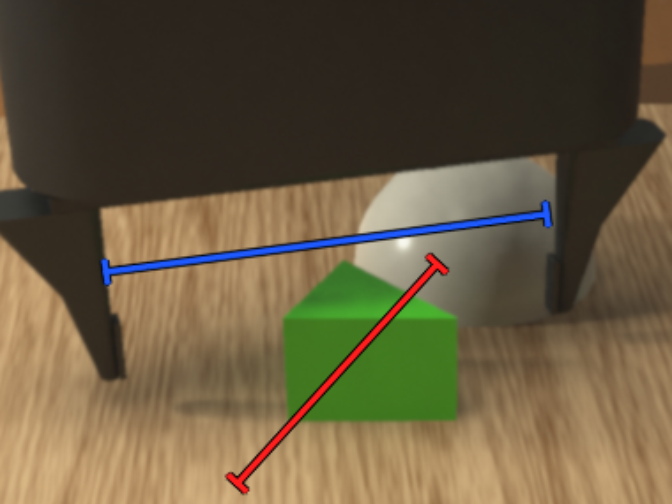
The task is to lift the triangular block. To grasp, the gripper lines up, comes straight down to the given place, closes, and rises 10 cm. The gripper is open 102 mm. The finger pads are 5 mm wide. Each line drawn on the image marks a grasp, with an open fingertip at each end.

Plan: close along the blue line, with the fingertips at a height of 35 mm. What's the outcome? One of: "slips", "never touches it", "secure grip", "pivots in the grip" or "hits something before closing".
never touches it
